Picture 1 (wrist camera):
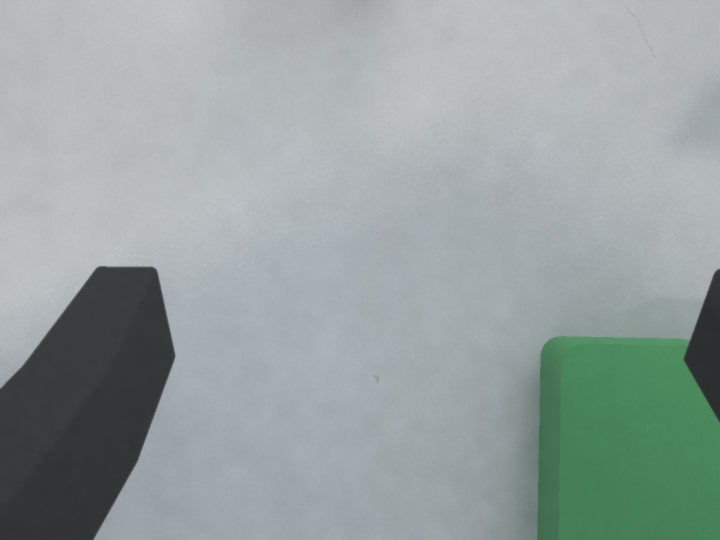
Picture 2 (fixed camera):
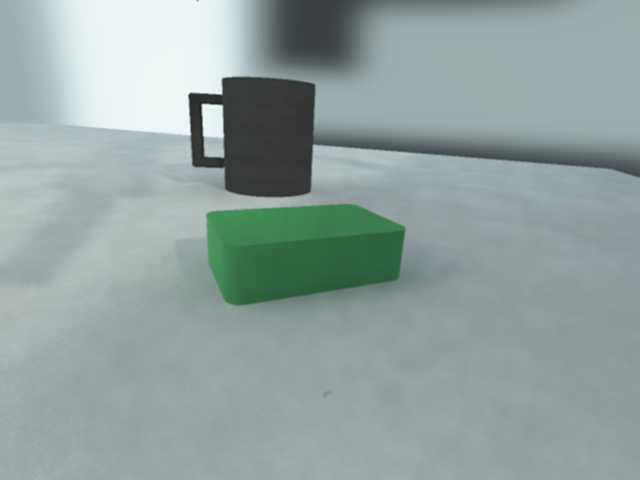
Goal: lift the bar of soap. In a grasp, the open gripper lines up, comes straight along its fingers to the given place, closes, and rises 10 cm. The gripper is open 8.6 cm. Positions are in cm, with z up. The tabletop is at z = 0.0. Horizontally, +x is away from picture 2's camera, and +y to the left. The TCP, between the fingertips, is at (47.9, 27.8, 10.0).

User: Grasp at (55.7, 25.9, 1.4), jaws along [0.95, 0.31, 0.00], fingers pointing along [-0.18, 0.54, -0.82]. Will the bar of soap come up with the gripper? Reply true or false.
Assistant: true
